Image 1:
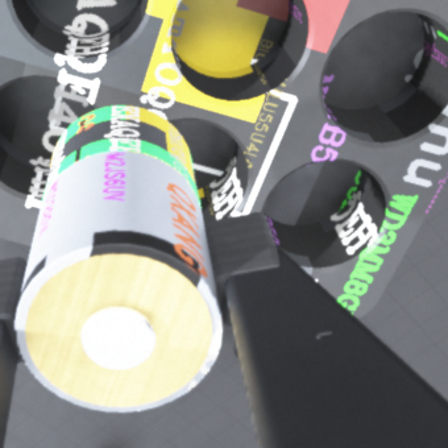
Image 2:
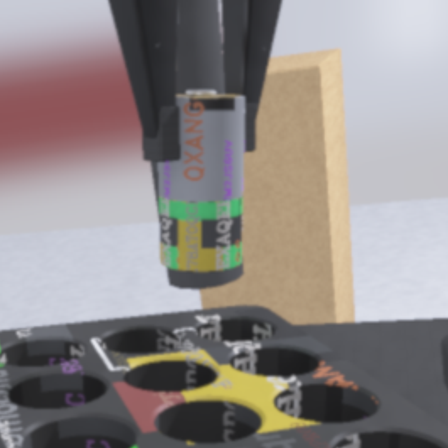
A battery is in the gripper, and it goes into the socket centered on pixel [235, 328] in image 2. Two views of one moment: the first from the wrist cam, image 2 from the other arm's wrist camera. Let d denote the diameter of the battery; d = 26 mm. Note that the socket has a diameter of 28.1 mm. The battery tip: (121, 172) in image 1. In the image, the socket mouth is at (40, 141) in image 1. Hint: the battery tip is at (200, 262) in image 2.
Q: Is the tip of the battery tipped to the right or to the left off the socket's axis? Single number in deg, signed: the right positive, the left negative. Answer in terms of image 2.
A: -1
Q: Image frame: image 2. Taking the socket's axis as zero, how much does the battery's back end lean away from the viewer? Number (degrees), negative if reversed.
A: 0
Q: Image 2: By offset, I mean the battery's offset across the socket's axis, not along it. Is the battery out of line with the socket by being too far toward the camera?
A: Yes
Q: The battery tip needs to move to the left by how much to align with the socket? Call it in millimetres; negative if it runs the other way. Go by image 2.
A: -11
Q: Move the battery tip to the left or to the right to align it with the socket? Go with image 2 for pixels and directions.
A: right
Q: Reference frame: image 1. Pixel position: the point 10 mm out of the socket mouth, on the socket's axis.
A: (35, 160)
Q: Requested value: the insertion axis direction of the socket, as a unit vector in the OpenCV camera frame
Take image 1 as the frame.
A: [0.02, -0.49, 0.87]
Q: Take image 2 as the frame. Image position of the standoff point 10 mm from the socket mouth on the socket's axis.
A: (235, 300)
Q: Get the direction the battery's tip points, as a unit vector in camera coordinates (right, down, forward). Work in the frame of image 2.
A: [0.00, 0.93, 0.38]
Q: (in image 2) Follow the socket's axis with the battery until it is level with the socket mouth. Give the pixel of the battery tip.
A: (201, 341)
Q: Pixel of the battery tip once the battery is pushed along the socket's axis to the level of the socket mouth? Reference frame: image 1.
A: (122, 120)
